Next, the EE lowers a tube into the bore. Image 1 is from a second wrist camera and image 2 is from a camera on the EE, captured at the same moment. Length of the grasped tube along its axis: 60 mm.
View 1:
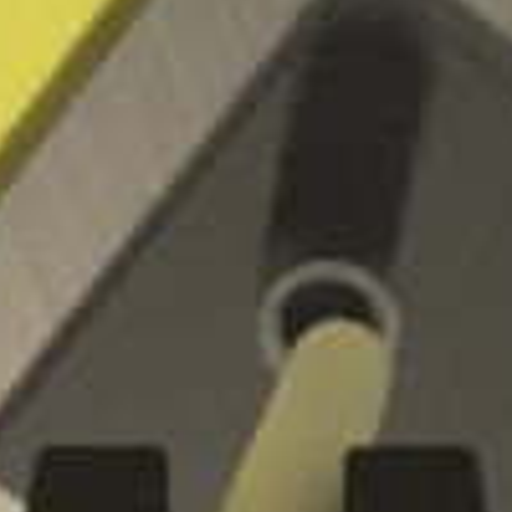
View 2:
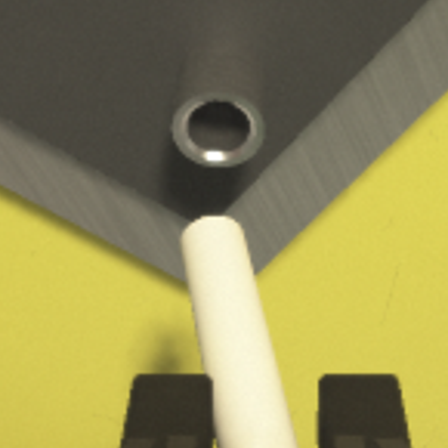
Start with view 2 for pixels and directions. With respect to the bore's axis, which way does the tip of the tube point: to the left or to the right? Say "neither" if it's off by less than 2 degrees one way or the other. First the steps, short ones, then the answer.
Tip at (212, 240)
30 mm back along its center line: (248, 407)
If it were straight, that would be at (201, 412)
The difference has a component of 46.6 px to the right
At about 8.53 px/mm, that's 46.6 / 8.53 = 5.5 mm
Its tail end leans asin(5.5 / 30) = 11° that way, so its tip points to the left
=> Left
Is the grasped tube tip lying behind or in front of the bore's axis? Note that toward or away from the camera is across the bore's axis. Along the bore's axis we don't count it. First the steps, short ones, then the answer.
View 2: tip at (212, 240), bore at (218, 130)
View 1: tip at (341, 368), bore at (328, 328)
Let g be the gap along the axis, d the offset away from view 2's camera, and s the offset to the right in view 2
s ≈ 0.1 mm
In view 2 it looks 15.4 mm out along the axis: 0.59 g + 0.81 d = 15.4
In view 1 it looks 3.6 mm out along the axis: 0.35 g - 0.92 d - 0.18 s = 3.6
Solving: g = 20.7 mm, d = 3.9 mm
=> Behind
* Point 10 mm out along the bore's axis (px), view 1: (332, 364)
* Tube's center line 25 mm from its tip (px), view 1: (295, 493)
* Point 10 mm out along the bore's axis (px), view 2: (215, 170)
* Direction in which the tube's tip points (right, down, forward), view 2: [-0.18, -0.60, 0.78]
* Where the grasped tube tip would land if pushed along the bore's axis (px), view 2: (217, 150)
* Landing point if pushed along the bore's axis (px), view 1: (331, 291)
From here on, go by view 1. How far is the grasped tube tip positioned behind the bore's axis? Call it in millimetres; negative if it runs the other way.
-3.8
